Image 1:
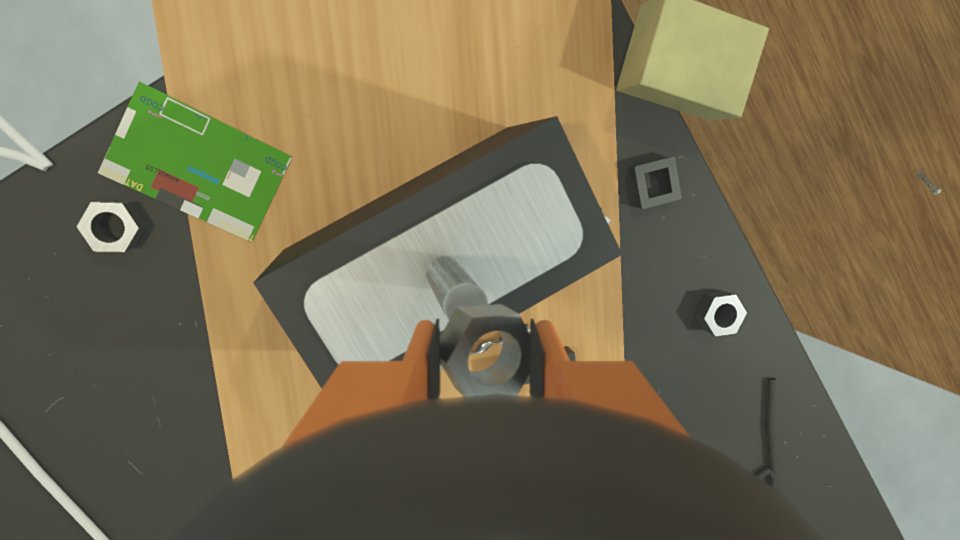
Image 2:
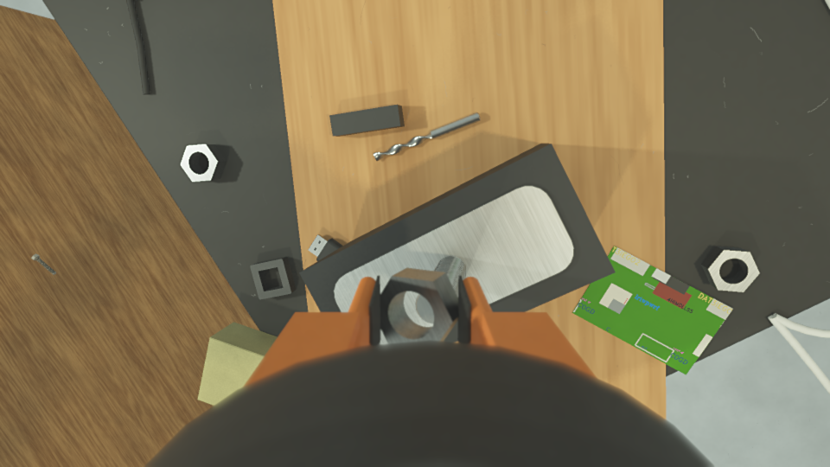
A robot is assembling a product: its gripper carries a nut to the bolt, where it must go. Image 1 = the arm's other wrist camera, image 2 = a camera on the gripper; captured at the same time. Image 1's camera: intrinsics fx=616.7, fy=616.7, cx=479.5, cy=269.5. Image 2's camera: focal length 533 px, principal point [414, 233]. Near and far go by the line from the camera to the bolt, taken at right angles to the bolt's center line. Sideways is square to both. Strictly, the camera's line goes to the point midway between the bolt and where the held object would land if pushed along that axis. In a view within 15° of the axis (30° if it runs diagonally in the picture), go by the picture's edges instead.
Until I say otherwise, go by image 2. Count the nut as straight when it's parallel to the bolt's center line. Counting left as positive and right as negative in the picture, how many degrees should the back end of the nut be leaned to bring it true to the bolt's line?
-10.5°

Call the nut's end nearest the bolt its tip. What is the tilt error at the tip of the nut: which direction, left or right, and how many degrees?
Right, 10.5°
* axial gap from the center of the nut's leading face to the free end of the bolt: 22.1 mm
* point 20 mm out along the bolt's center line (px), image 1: [476, 320]
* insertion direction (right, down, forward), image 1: [-0.18, -0.17, 0.97]
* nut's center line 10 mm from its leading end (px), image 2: [414, 312]
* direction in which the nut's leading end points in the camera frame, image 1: [-0.37, -0.17, 0.91]

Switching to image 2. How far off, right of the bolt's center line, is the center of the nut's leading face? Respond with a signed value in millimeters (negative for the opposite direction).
-3.4

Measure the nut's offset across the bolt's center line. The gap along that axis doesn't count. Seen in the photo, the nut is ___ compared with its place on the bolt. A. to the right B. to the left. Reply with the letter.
B
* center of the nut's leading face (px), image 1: [477, 345]

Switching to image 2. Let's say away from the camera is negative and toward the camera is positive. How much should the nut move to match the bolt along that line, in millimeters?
-6.7 mm

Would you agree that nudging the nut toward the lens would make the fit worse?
Yes
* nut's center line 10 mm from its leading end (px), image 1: [490, 355]
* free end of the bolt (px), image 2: [434, 306]
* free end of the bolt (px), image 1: [466, 305]
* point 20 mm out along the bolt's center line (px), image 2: [426, 322]
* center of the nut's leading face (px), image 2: [425, 304]
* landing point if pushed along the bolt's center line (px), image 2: [434, 288]
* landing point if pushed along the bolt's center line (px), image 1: [466, 326]
